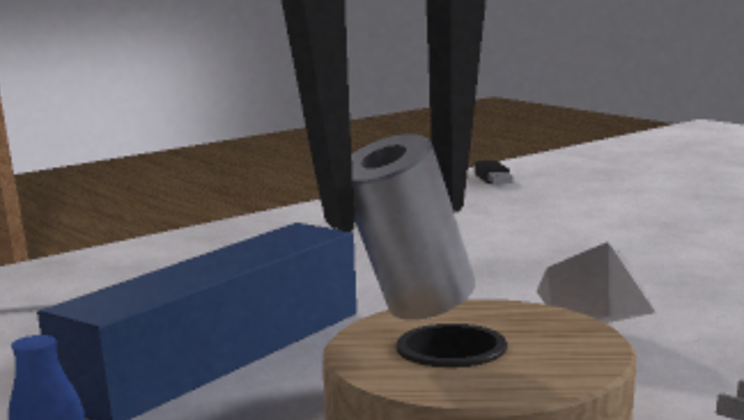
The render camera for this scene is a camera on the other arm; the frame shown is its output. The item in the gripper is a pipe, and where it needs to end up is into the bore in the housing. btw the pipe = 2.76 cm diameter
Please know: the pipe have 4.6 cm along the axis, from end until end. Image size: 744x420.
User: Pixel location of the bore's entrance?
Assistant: [451, 341]
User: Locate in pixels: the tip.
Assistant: [431, 293]
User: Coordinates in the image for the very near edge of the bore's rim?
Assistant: [452, 358]
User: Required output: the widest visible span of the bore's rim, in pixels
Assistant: 90
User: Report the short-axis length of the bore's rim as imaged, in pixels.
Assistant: 32
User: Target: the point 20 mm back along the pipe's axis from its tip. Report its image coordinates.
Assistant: [411, 236]
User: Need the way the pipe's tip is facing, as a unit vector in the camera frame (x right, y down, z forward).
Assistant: [0.30, 0.76, 0.57]
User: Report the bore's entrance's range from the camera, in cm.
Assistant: 34.1 cm
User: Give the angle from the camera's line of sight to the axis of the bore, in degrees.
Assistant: 69
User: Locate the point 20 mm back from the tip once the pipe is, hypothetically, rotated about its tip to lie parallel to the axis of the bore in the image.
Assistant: [430, 228]
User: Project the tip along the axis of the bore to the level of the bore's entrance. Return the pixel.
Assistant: [432, 343]
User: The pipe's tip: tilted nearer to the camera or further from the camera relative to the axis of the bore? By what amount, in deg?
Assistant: 12 degrees further
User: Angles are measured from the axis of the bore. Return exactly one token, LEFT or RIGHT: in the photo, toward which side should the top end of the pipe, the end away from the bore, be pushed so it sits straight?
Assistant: RIGHT
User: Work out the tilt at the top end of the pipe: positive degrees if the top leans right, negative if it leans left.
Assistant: -16°
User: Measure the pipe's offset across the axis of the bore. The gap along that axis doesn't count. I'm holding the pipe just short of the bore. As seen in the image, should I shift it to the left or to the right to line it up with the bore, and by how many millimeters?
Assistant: To the right, 5.9 mm
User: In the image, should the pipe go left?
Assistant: No
